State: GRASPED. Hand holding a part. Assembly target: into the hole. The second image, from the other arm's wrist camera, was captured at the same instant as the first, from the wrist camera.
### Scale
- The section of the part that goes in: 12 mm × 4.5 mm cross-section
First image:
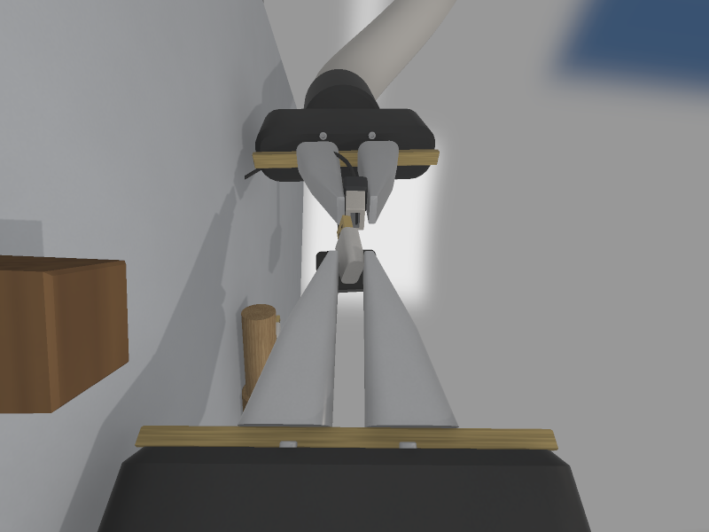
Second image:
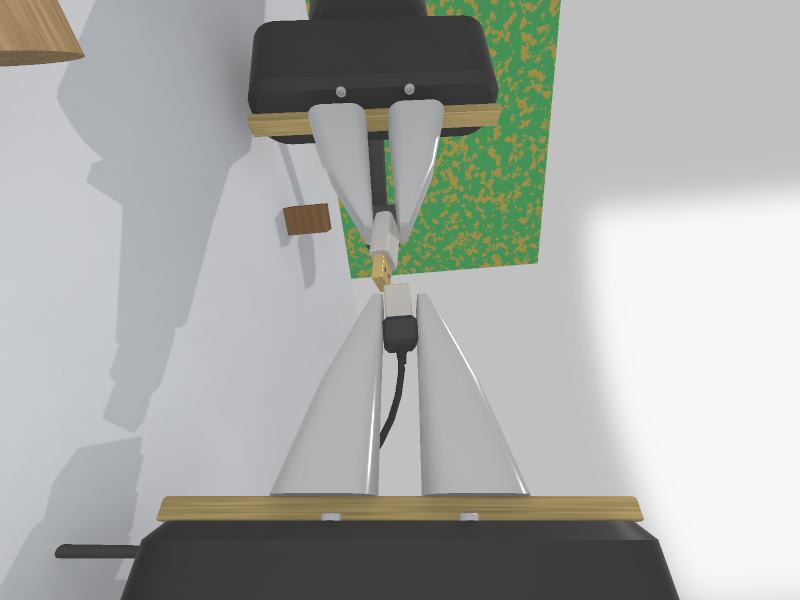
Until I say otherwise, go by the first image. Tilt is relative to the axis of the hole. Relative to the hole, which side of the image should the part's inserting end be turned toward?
Right
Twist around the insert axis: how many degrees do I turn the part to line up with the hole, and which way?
17°, counterclockwise
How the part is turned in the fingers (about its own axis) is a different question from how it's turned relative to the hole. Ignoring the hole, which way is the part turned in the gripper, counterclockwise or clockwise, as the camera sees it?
It's turned clockwise in the gripper.
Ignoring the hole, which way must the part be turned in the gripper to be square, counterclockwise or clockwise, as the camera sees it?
It must be turned counterclockwise in the gripper.
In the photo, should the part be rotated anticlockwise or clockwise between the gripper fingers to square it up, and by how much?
It should be rotated 16° anticlockwise between the fingers.
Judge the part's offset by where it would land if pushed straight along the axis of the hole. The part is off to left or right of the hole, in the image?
Left
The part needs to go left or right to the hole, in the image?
Right
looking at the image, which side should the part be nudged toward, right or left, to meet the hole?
right
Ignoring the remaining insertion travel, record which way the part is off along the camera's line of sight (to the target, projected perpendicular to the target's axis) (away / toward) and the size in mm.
Toward, 1.4 mm
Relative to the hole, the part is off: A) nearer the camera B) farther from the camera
A
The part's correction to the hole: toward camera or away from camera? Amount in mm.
Away from camera, 1.4 mm.
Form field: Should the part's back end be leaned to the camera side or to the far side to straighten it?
The back end should be leaned 11° to the far side.
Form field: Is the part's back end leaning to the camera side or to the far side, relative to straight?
The back end leans 11° to the camera side.
